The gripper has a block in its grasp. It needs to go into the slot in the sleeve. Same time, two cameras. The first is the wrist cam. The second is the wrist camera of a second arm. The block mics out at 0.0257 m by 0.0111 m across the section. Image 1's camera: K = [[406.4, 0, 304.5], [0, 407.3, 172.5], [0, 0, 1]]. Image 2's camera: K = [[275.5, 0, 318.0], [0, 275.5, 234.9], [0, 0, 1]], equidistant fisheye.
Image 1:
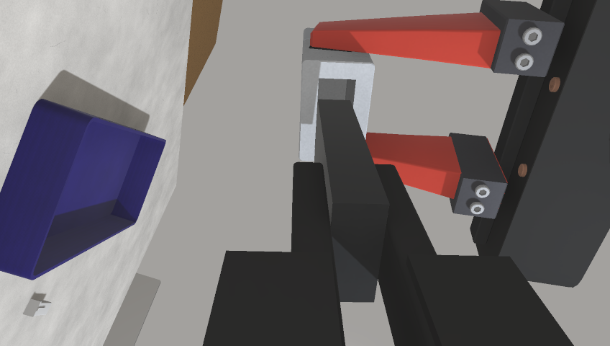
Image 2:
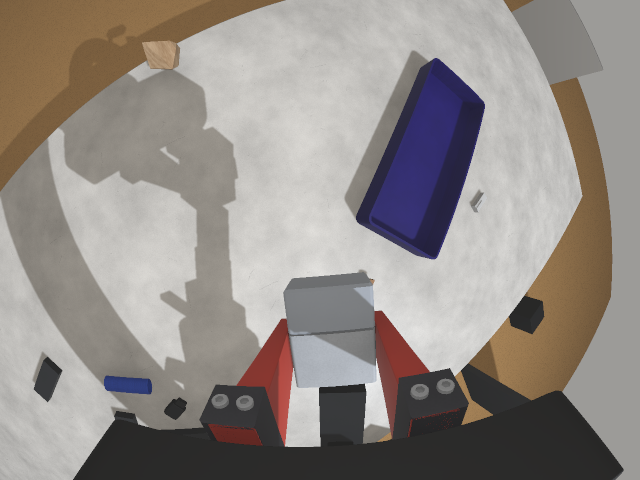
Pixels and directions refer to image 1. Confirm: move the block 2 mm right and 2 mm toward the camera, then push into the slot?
Not yet. Swing the block's rear end 4° away from the camera, pivoting on its tip. Then make that move, and push it straight in.
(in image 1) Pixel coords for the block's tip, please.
(331, 135)
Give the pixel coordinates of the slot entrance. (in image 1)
(334, 115)
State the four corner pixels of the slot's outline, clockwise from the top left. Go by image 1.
(318, 78), (356, 79), (348, 149), (314, 147)
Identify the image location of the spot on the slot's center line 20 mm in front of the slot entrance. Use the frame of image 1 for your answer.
(337, 139)
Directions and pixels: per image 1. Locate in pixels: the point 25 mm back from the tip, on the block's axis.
(337, 167)
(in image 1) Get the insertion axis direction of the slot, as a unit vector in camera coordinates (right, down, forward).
[0.01, -0.52, 0.85]
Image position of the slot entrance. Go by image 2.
(336, 373)
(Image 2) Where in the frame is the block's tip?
(342, 387)
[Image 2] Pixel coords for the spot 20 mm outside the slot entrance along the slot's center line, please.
(338, 401)
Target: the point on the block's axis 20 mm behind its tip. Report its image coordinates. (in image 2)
(341, 413)
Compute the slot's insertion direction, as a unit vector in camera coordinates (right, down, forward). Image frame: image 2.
[-0.10, -0.99, -0.07]
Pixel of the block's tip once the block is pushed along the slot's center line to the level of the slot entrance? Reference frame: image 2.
(341, 371)
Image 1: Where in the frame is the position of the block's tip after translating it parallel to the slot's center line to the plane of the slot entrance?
(329, 121)
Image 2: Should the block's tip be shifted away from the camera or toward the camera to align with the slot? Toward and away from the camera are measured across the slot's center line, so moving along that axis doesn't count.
Toward
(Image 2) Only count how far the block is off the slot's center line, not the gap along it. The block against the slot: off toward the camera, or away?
away
